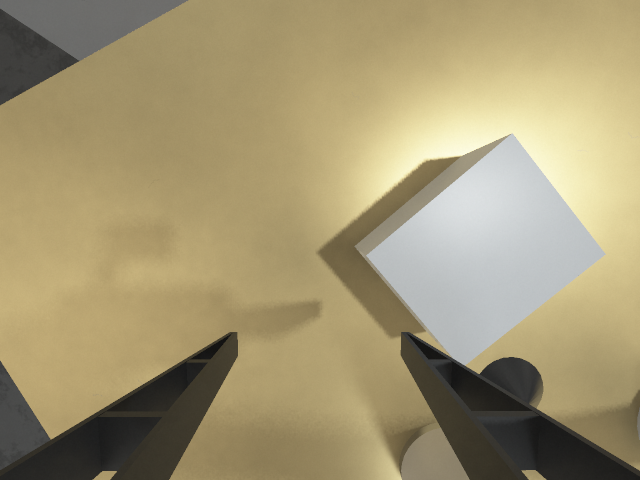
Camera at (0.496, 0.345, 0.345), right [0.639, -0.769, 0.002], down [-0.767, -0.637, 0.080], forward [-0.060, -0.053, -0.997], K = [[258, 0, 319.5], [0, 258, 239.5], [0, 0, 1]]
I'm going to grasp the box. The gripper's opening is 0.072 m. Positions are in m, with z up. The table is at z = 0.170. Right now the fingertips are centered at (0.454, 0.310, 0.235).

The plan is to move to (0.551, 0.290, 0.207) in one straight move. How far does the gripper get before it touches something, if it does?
About 0.076 m

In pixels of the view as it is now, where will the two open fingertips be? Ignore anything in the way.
(396, 205) and (531, 205)

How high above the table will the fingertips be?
0.037 m
